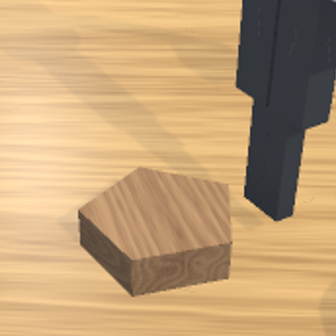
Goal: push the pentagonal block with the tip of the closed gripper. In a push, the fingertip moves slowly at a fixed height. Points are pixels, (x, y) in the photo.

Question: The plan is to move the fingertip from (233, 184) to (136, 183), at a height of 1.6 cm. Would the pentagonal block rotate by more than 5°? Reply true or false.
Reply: true

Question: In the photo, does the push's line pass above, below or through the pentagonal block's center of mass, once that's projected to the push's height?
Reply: Above it

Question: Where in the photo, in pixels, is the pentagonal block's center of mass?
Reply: (161, 229)
